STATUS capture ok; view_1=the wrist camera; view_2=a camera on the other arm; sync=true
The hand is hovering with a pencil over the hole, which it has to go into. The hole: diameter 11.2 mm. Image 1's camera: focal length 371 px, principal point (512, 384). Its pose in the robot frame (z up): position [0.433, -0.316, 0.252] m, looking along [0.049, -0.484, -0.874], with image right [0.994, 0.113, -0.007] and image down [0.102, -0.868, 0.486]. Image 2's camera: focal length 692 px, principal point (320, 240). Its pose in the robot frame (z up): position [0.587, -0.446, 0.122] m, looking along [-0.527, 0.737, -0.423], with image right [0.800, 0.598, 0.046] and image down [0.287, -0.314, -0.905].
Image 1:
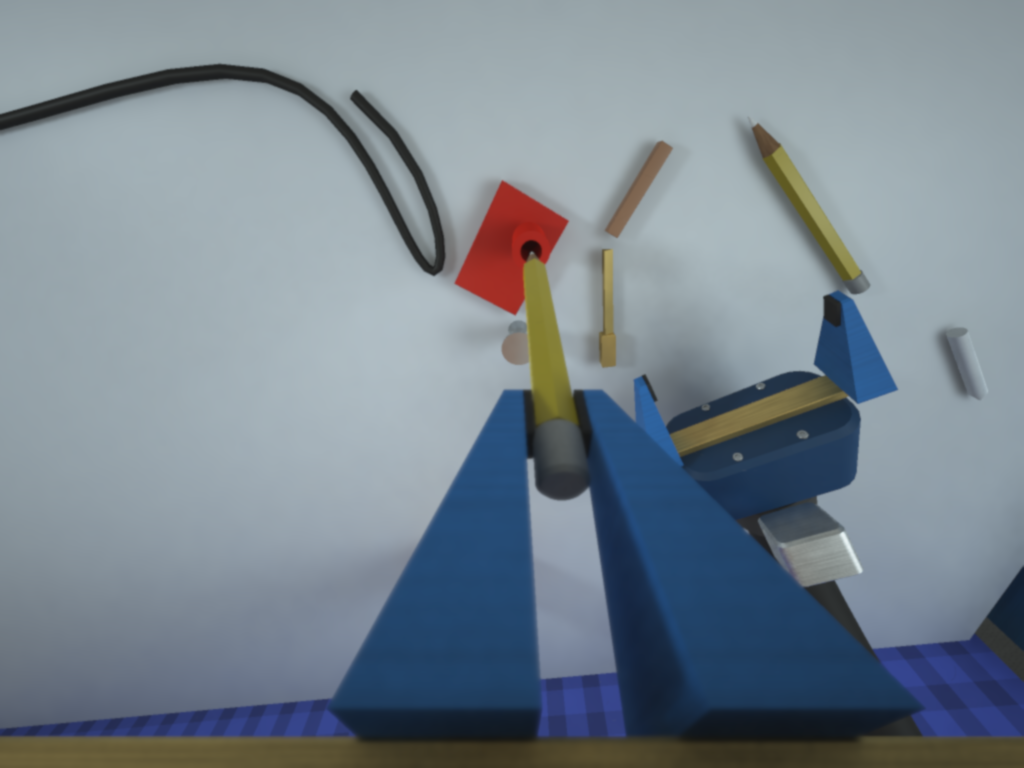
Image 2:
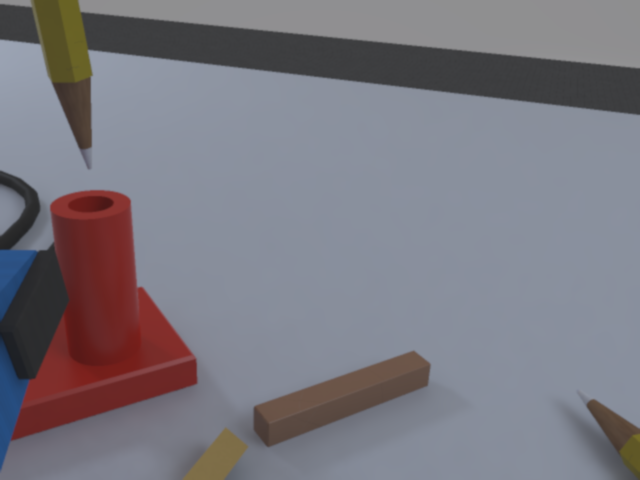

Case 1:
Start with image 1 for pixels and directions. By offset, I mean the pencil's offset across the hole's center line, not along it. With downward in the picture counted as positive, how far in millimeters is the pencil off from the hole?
-0.9 mm

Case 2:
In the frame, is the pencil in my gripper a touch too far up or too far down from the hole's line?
up

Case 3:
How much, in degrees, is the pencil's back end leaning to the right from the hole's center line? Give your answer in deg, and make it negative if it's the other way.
0

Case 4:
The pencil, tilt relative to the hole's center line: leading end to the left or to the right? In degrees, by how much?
0 degrees

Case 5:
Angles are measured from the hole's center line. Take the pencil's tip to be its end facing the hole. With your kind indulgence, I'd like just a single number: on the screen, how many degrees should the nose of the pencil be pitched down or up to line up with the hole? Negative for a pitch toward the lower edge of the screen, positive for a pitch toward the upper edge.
-8°

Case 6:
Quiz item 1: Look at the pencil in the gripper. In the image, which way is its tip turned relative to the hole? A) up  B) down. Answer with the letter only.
A
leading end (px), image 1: (531, 253)
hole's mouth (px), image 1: (531, 251)
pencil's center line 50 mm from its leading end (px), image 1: (537, 294)
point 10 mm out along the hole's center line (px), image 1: (532, 255)
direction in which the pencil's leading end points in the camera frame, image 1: [0.00, -0.60, 0.80]
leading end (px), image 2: (90, 168)
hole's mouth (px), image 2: (91, 203)
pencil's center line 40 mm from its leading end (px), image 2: (55, 4)
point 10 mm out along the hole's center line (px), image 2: (87, 166)
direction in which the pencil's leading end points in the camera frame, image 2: [0.02, 0.85, 0.53]
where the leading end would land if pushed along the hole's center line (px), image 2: (93, 202)
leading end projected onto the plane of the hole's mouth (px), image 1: (531, 249)
